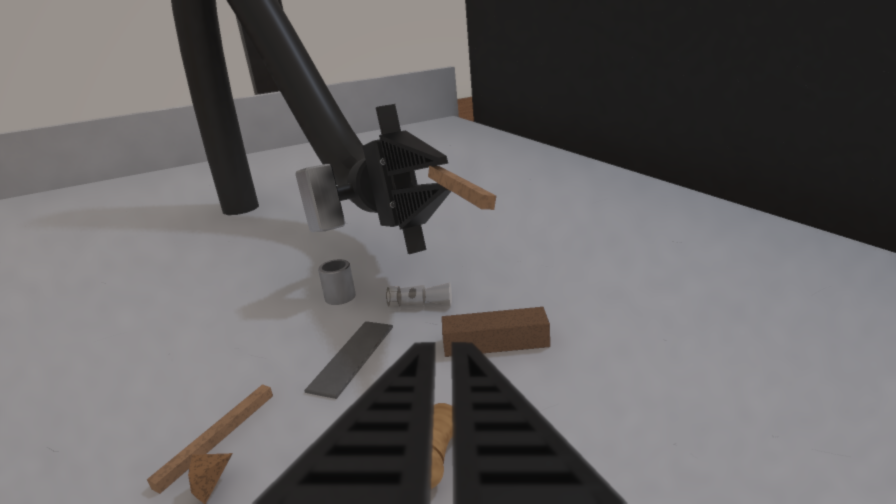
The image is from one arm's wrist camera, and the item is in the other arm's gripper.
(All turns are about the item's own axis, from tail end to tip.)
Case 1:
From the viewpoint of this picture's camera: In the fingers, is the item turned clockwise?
yes
